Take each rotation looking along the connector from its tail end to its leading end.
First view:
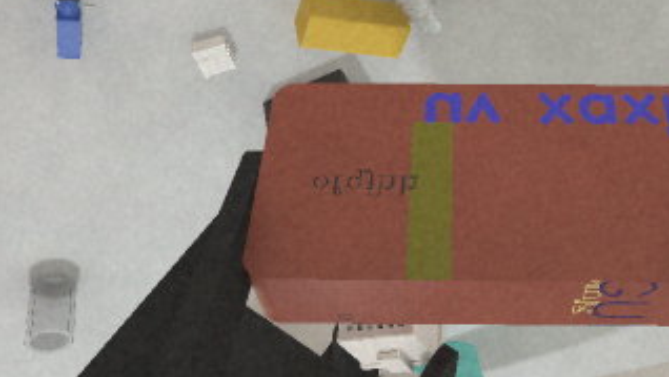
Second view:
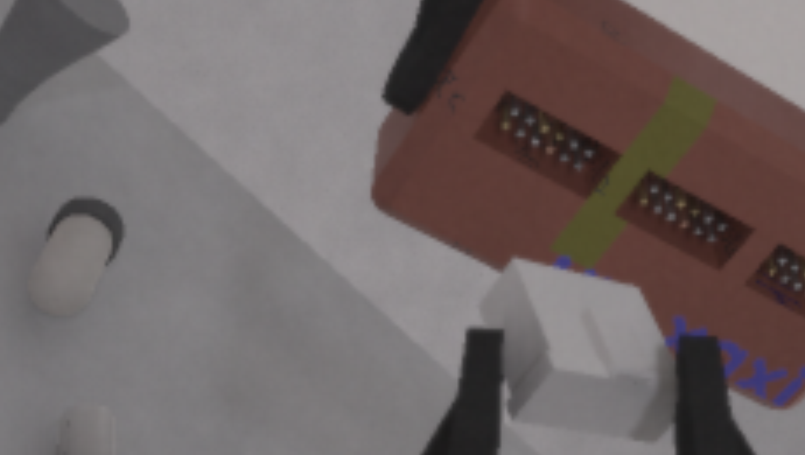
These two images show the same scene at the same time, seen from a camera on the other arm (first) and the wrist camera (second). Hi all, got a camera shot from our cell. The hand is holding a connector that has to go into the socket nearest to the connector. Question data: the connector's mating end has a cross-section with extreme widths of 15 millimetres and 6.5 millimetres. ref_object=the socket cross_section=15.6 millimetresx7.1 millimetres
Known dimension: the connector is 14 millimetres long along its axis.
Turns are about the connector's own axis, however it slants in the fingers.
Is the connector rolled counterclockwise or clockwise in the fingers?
Clockwise
